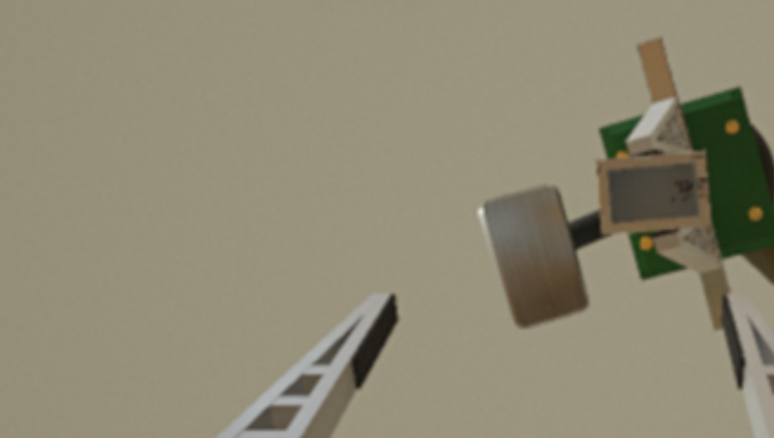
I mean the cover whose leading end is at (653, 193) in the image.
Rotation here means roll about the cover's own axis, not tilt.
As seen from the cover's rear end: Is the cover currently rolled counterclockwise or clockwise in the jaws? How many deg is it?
counterclockwise, 11°
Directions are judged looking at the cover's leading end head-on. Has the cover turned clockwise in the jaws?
yes
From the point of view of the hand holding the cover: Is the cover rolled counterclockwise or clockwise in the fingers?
counterclockwise
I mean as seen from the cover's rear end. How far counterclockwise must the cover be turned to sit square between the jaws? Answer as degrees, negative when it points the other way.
-11
